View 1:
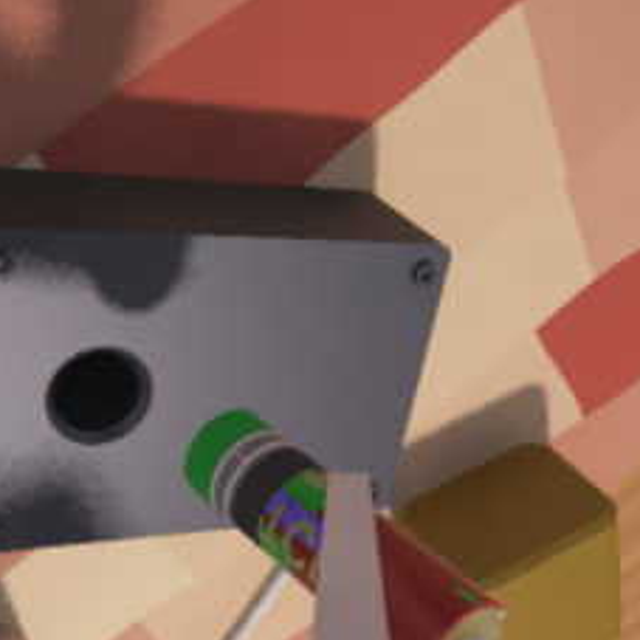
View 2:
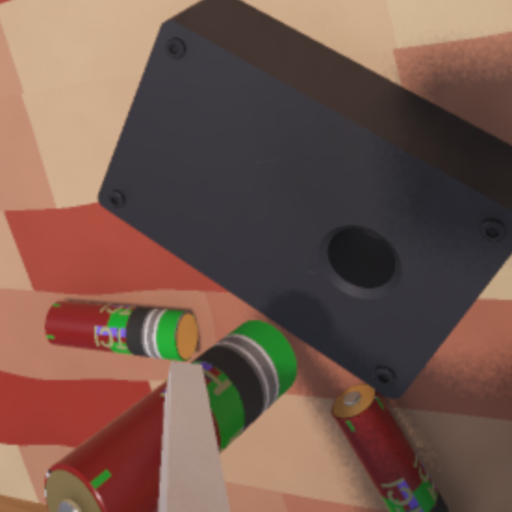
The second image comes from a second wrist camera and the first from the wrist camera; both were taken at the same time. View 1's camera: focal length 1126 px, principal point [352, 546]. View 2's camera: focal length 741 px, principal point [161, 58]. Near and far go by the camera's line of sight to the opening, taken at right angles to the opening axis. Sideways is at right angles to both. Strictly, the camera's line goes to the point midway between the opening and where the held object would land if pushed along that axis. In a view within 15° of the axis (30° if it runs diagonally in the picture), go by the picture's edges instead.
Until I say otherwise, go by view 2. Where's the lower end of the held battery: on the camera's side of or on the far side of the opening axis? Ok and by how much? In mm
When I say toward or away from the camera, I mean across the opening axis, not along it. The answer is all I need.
Far side, 6.8 mm
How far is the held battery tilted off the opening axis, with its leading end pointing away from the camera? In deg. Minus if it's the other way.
+3
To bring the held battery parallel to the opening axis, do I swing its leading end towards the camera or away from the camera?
Towards
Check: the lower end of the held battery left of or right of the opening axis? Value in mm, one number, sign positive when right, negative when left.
-8.4
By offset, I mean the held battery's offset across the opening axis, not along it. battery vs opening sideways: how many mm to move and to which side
8.4 mm, right
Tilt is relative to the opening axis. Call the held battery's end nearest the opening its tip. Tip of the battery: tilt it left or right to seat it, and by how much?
Left by 14°
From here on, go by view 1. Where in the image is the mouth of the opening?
[100, 397]
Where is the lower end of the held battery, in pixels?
[222, 451]
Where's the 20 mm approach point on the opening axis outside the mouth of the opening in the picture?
[139, 457]
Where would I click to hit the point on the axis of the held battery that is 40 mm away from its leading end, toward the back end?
[409, 604]
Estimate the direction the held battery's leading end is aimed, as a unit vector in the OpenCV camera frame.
[-0.66, -0.53, 0.54]
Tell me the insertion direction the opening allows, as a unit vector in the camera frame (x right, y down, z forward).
[-0.46, -0.56, 0.69]
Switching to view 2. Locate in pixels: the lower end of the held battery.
[265, 355]
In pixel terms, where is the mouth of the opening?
[359, 262]
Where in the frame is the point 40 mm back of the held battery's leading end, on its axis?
[123, 474]
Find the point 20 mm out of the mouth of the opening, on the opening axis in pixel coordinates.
[335, 316]
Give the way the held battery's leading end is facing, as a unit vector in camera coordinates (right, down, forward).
[0.65, -0.16, 0.75]
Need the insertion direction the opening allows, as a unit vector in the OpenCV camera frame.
[0.46, -0.31, 0.83]
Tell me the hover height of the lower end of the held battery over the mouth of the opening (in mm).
31.9 mm
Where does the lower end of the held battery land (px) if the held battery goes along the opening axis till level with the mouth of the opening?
[313, 265]
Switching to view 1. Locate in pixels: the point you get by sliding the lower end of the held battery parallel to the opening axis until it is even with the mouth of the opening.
[150, 355]
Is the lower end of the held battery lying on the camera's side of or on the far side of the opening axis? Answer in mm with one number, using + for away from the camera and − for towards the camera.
-1.2
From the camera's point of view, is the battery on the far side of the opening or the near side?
The near side
